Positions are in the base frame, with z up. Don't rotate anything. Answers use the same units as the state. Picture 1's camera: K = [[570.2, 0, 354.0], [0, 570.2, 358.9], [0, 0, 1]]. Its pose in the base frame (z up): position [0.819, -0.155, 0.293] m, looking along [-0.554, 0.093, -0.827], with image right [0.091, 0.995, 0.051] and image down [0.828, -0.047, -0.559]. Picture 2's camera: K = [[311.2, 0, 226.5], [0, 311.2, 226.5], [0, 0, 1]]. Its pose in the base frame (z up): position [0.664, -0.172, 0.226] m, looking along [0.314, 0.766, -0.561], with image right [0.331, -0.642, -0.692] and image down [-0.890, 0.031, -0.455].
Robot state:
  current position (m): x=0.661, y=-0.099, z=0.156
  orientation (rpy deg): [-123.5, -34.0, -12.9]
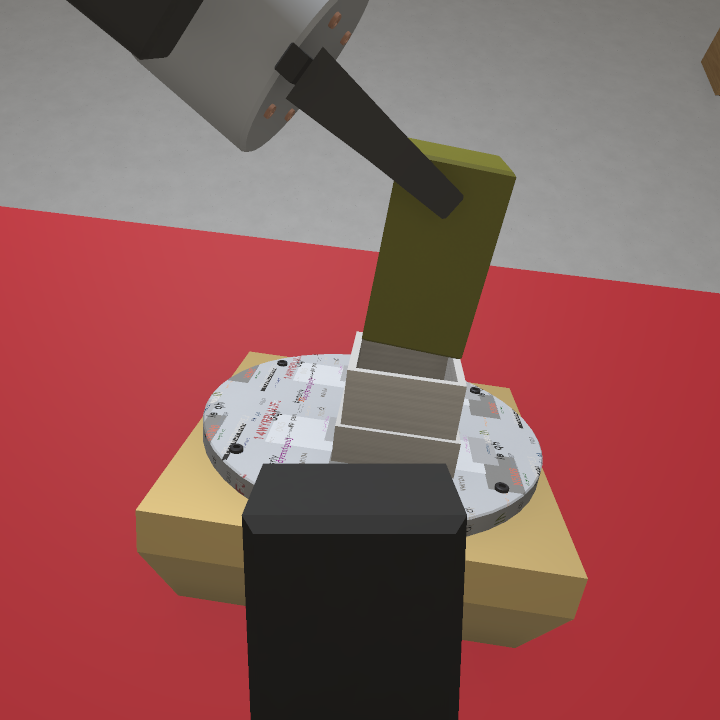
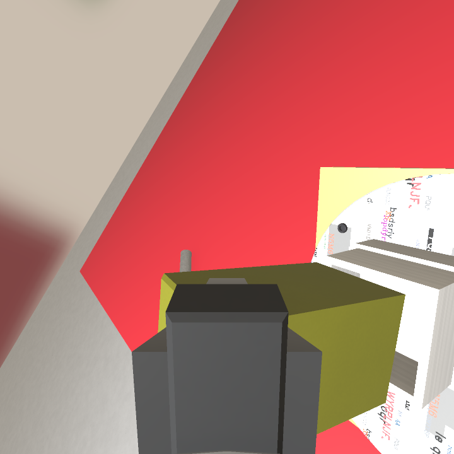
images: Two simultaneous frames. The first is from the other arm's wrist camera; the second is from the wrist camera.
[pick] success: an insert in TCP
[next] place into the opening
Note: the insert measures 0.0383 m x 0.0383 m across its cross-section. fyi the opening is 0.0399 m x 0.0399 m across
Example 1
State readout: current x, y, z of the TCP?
x=0.661, y=-0.099, z=0.156

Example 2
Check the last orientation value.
[-123.5, -34.0, -12.9]
